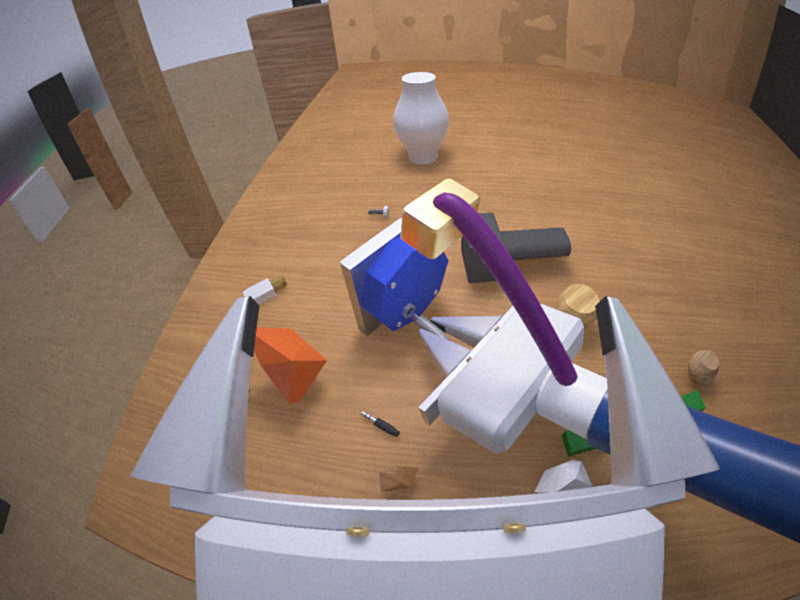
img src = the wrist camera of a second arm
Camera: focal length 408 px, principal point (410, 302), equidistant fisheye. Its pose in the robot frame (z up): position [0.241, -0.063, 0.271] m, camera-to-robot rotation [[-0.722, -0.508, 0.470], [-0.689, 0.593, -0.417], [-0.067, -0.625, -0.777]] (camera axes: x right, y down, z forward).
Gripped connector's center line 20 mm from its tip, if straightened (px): (428, 325)
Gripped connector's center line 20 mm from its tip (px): (427, 326)

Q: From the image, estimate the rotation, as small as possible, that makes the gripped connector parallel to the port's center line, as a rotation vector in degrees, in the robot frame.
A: [0, 2, 2]
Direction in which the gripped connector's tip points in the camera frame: [-0.69, -0.55, 0.46]
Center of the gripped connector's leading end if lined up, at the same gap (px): (410, 311)

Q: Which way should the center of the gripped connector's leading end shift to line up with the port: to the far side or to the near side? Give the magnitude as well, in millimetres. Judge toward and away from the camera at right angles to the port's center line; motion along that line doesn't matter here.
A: 1 mm to the near side
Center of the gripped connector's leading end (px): (410, 312)

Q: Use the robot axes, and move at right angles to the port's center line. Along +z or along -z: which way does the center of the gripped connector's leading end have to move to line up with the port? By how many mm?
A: 1 mm +z
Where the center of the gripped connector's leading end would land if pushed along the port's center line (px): (410, 312)
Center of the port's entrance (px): (410, 311)
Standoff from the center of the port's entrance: 0 mm

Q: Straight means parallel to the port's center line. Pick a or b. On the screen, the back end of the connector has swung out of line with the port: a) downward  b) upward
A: a

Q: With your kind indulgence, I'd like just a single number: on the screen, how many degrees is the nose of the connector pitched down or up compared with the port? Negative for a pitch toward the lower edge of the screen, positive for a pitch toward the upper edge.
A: +3°
